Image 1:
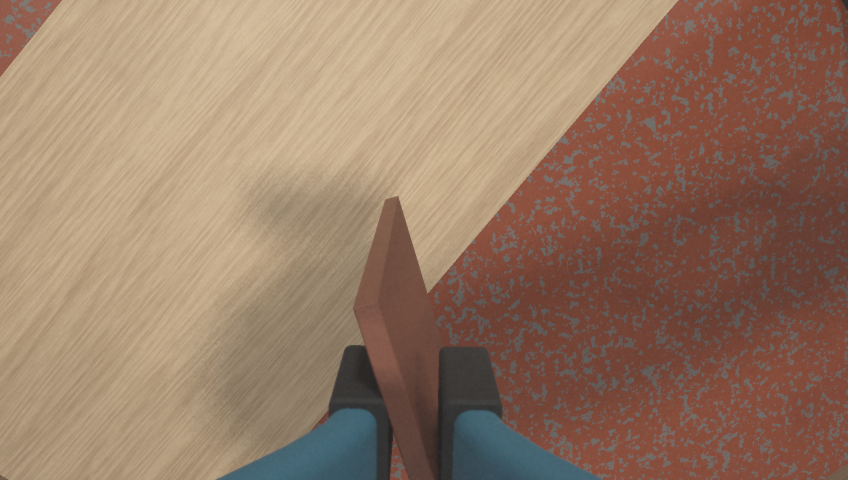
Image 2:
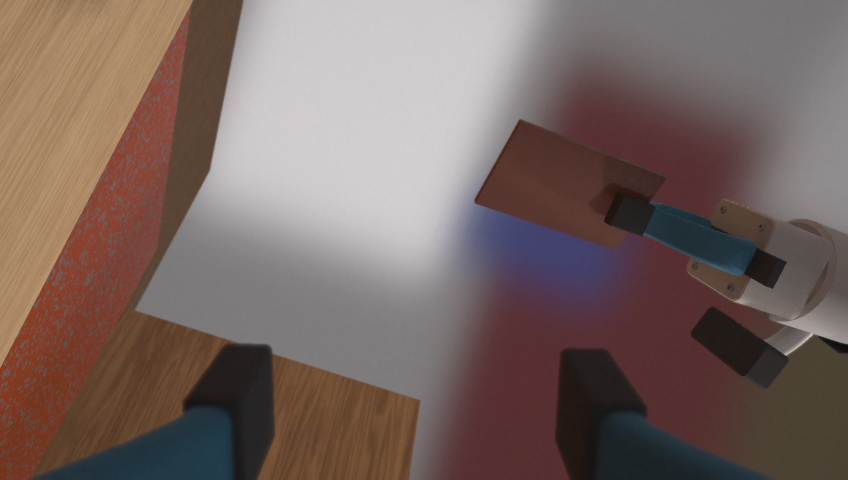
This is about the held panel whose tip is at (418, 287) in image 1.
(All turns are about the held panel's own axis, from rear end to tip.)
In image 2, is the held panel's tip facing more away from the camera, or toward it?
toward
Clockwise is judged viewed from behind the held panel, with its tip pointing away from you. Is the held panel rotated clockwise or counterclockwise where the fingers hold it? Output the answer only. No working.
counterclockwise
